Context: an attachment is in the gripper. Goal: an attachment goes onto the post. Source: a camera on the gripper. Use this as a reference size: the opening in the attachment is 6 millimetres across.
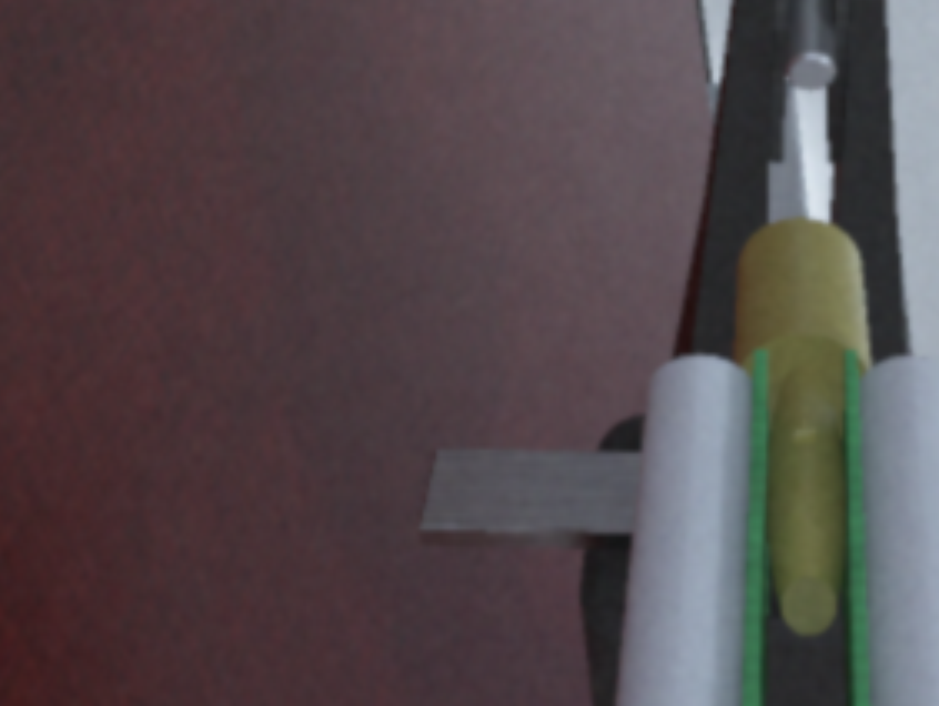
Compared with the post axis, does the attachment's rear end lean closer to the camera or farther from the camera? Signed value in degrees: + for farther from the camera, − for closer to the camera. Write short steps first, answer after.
Leading end at [799, 269]
30 mm back along its center line: [805, 467]
If it were straight, that would be at [798, 532]
The difference has a component of 55.0 px closer to the camera
At about 7.25 px/mm, that's 55.0 / 7.25 = 7.6 mm
Its rear end leans asin(7.6 / 30) = 15° that way, so its leading end points farther from the camera
Answer: -15
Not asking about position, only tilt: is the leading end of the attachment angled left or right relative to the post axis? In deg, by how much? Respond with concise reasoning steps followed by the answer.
Leading end at [799, 269]
30 mm back along its center line: [805, 467]
If it were straight, that would be at [798, 532]
The difference has a component of 6.8 px right
At about 12.05 px/mm, that's 6.8 / 12.05 = 0.6 mm
Its rear end leans asin(0.6 / 30) = 1° that way, so its leading end points left
Answer: 1° left
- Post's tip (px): [810, 74]
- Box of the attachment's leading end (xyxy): [738, 215, 860, 320]
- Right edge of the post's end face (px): [830, 74]
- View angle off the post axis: 40°
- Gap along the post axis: 30.5 mm
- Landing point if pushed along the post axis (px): [800, 74]
